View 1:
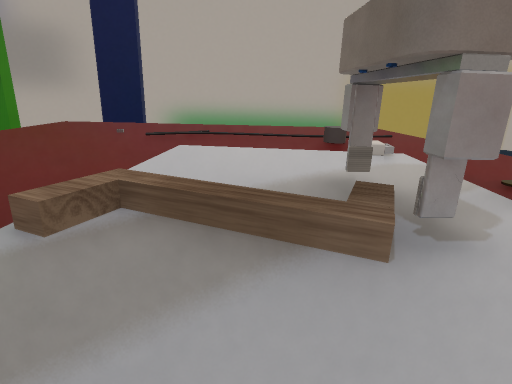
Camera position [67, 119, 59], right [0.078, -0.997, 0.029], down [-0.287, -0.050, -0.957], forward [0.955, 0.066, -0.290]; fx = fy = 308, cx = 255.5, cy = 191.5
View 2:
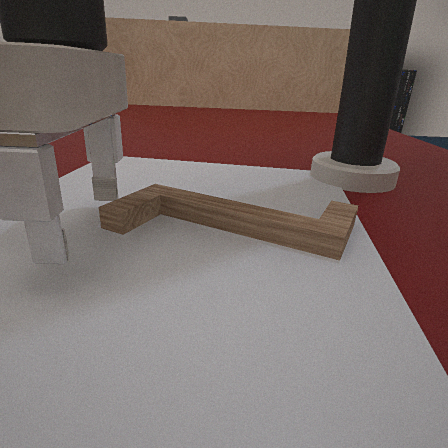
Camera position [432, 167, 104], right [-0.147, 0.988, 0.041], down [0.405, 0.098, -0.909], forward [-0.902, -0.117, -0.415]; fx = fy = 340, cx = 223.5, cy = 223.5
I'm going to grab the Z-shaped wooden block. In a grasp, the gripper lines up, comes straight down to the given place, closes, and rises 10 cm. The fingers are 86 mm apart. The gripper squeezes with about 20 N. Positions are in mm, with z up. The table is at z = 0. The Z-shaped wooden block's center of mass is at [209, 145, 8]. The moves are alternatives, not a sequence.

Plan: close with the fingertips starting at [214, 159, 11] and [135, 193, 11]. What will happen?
A finger hits the Z-shaped wooden block on the way in.

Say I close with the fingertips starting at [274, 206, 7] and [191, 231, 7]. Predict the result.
A finger hits the Z-shaped wooden block on the way in.
